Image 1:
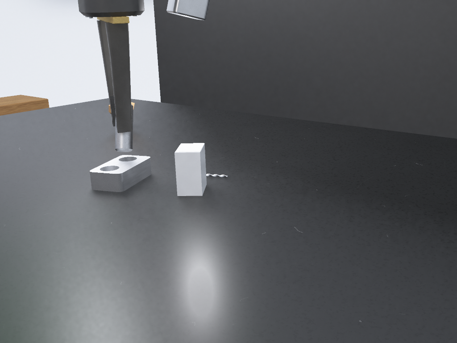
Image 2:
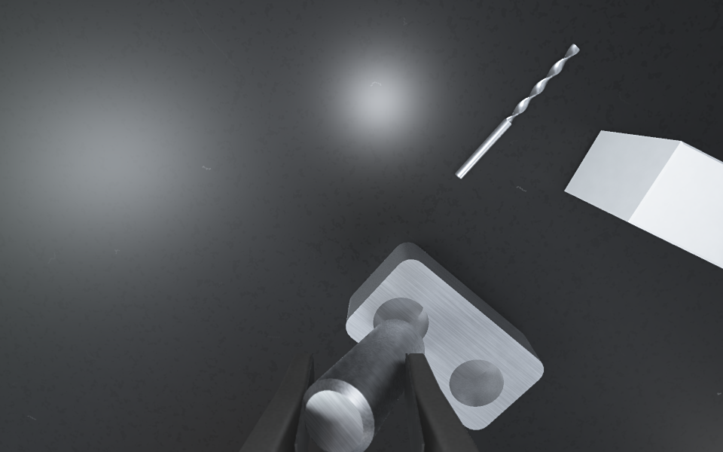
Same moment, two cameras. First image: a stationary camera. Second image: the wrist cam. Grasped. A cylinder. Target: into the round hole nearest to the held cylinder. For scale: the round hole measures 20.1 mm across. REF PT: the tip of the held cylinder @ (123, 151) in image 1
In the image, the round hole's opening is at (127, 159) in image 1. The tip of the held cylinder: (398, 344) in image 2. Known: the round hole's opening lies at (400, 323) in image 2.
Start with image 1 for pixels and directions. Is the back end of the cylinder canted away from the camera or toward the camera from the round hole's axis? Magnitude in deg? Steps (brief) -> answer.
If it were straight, the cylinder would be seen about 76° from end-on
It's seen about 97° from end-on
Its back end leans 97 - 76 = 21° away from the camera, so its tip points toward the camera
Answer: away, 21 degrees
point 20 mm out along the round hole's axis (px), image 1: (126, 141)
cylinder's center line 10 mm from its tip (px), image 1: (123, 142)
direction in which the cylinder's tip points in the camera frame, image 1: [0.00, 1.00, -0.09]
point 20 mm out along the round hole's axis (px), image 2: (403, 353)
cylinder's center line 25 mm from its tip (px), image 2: (373, 374)
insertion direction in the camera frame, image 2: [0.04, -0.25, 0.97]
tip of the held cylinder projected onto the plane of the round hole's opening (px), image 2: (397, 331)
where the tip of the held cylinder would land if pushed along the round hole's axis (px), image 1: (124, 159)
